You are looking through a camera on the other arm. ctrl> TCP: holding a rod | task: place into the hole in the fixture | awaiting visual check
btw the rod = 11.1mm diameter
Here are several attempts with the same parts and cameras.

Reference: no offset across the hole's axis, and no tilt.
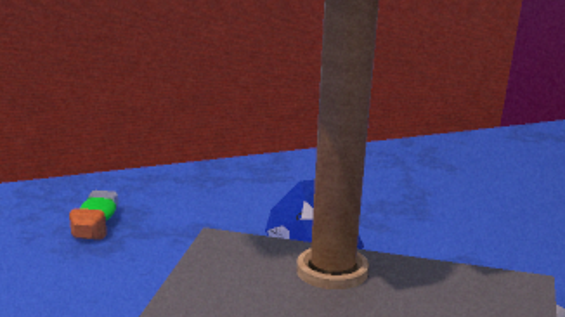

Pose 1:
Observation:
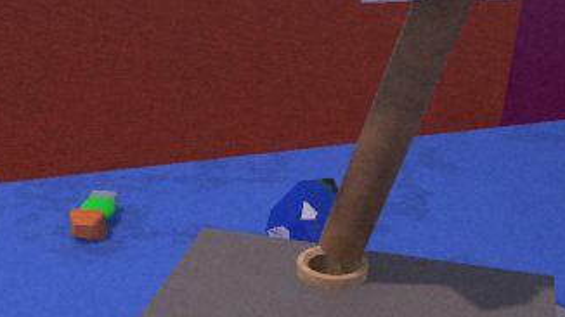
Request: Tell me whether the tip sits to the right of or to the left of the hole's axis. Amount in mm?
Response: 1.5 mm right
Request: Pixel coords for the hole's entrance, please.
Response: (333, 260)
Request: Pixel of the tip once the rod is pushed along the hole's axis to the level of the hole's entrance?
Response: (339, 262)

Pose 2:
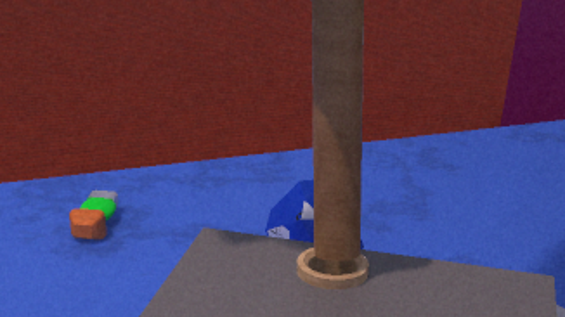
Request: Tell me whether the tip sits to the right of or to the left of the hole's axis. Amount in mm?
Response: 0.8 mm right
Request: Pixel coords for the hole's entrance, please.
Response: (333, 260)
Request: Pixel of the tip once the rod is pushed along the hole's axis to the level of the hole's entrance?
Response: (336, 264)

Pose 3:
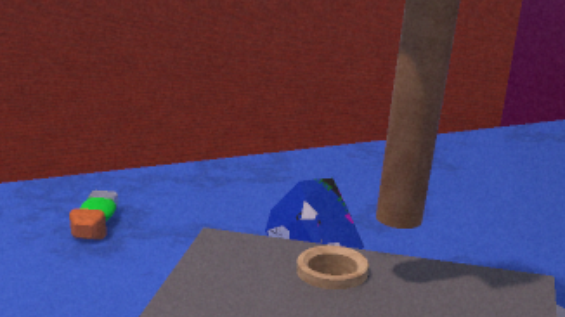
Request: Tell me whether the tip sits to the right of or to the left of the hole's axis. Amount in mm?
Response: 14.8 mm right
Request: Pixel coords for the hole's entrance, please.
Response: (333, 260)
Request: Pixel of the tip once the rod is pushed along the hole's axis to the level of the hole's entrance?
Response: (393, 264)

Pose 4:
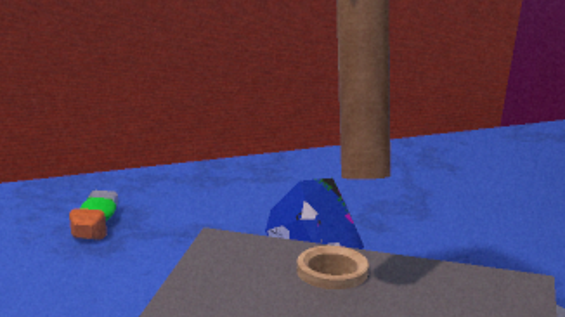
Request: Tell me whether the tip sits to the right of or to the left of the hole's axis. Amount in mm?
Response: 6.1 mm right
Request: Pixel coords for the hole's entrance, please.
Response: (333, 260)
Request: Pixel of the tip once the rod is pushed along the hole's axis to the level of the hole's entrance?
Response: (357, 269)

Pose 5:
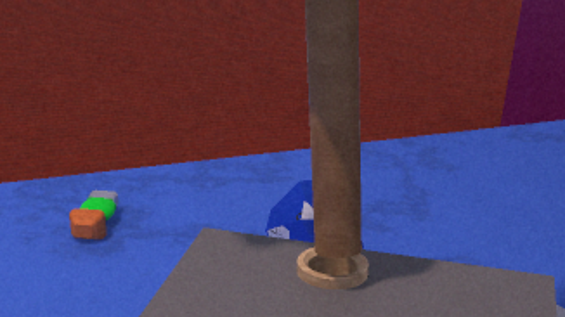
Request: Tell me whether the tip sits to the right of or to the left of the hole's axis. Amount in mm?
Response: 1.0 mm right
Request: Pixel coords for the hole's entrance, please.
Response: (333, 260)
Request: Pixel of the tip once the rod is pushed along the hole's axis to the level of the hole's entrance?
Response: (336, 270)

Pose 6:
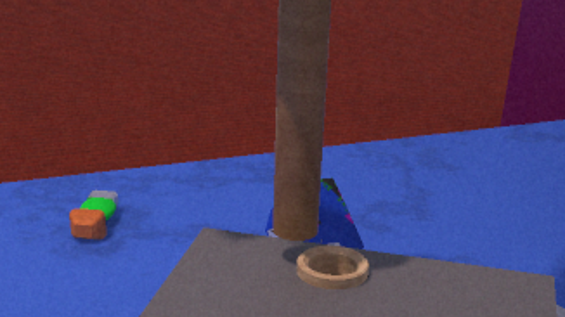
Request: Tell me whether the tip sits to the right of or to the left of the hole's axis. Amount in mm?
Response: 9.7 mm left
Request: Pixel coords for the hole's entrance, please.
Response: (333, 260)
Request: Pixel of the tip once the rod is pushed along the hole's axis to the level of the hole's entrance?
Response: (294, 246)

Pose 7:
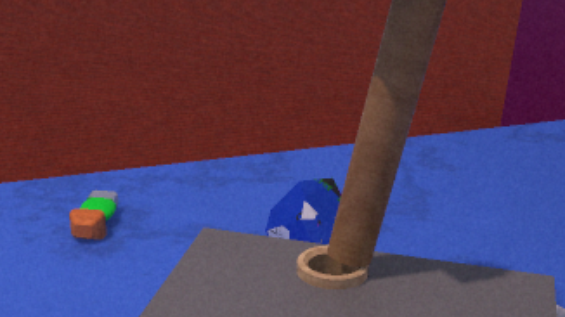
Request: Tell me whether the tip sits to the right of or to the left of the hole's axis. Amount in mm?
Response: 3.8 mm right
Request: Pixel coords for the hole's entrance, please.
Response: (333, 260)
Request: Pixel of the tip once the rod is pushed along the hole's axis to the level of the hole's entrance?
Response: (348, 260)
